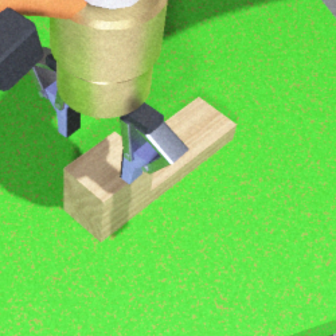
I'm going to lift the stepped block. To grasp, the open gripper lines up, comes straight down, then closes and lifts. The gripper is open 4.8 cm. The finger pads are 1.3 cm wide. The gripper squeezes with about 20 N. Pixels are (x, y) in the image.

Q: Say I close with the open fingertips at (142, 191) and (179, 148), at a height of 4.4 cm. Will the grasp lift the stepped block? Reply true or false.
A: false
